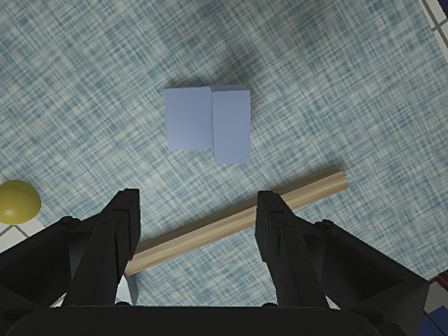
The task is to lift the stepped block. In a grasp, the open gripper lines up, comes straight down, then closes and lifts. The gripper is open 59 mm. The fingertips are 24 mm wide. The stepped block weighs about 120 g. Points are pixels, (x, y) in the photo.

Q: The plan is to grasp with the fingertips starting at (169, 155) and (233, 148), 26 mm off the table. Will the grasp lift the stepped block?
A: No
